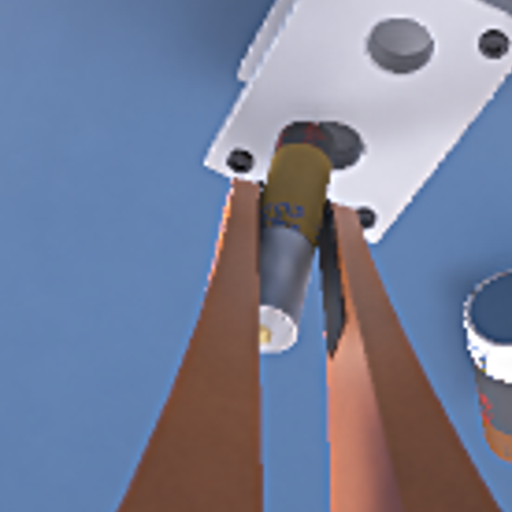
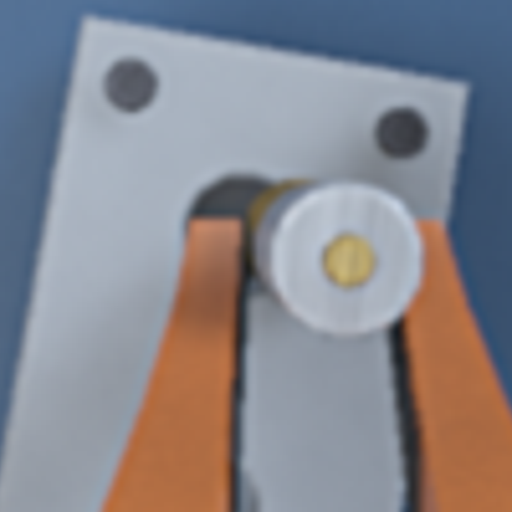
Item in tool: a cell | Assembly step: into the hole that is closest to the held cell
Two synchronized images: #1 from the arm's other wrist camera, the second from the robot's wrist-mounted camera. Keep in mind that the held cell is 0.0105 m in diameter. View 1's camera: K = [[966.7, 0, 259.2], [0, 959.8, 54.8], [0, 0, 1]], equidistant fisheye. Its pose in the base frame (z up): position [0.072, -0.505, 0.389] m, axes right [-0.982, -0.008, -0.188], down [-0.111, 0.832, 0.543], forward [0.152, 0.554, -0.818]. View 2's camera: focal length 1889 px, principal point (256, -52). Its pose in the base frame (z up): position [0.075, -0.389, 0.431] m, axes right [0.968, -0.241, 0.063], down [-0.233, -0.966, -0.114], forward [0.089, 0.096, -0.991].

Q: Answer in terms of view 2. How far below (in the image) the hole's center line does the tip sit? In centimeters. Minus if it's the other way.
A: 0.01

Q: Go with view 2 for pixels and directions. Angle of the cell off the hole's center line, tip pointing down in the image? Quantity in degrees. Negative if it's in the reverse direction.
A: 0

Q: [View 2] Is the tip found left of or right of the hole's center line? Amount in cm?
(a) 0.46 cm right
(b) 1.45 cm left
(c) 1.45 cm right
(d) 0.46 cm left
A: a

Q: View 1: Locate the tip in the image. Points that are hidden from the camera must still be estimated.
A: (307, 143)

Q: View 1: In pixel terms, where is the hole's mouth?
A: (332, 147)

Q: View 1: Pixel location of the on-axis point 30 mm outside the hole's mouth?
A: (306, 267)

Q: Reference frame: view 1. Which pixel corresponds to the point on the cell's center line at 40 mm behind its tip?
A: (265, 310)

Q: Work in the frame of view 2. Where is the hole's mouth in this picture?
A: (243, 235)

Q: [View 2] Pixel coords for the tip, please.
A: (293, 236)

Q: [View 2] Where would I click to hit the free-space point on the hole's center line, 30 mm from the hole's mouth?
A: (265, 249)

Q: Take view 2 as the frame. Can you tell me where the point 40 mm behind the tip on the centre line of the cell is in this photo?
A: (341, 257)

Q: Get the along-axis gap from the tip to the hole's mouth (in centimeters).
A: 0.11 cm

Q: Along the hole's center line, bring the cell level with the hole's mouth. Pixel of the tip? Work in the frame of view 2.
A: (292, 236)

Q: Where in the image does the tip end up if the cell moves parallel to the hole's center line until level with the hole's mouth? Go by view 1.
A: (308, 139)
